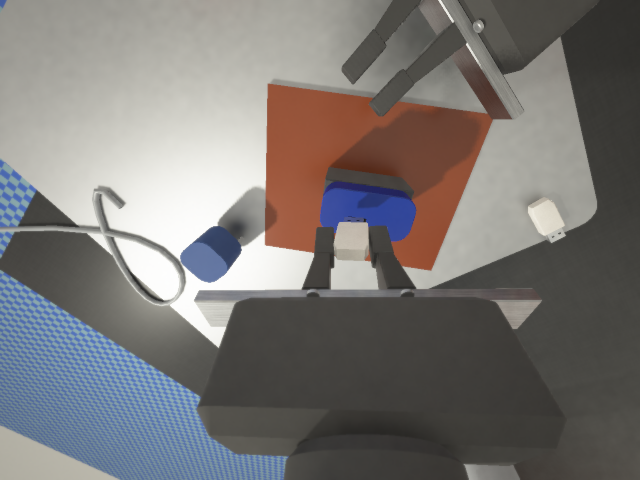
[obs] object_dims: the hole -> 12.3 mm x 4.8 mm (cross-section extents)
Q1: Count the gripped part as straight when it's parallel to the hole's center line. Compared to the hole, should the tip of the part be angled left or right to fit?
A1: Left.

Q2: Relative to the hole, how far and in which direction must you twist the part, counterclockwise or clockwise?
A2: Twist it 10° clockwise.

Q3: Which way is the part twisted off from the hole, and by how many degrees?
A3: Counterclockwise, 10°

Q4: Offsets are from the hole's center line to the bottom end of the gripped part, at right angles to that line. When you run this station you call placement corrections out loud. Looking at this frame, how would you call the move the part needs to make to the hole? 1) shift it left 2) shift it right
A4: 2

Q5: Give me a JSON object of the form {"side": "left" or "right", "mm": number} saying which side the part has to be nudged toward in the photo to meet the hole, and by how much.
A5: {"side": "right", "mm": 2}

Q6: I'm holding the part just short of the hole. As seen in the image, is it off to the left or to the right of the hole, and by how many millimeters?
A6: To the left, 2 mm

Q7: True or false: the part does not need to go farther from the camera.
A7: False
